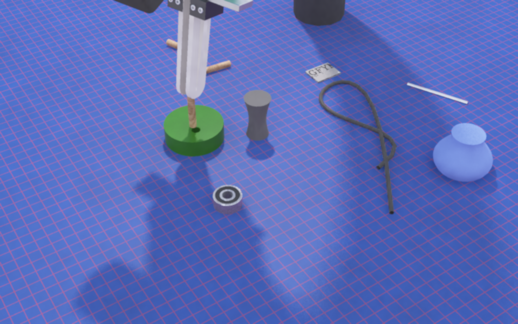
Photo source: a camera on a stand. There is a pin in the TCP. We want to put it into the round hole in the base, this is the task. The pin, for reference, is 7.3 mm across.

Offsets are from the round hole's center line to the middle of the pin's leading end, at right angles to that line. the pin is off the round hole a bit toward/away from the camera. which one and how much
away, 5.5 mm

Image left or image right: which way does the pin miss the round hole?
Image left

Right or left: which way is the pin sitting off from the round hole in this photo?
left
